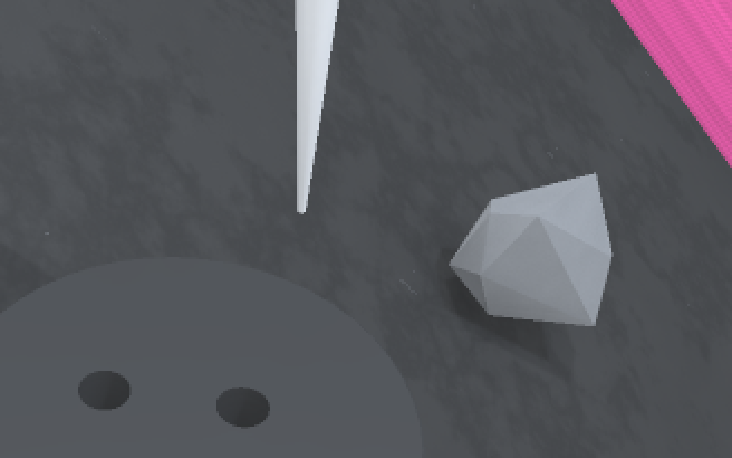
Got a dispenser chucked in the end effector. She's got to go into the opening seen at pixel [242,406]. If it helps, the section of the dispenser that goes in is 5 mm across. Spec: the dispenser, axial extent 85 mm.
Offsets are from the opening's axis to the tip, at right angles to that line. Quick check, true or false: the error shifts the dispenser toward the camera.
False
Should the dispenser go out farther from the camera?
No
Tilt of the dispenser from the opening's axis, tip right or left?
right
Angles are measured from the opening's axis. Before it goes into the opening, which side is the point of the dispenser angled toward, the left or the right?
It's angled toward the right.
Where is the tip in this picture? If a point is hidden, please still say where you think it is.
(301,210)
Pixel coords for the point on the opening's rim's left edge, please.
(216,403)
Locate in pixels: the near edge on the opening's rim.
(239,427)
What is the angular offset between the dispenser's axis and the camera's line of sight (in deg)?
50
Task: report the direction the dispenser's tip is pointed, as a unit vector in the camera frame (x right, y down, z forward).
[0.08, 0.69, 0.72]
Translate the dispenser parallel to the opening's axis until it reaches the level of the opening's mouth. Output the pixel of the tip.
(292,268)
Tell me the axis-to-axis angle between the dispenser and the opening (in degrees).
3
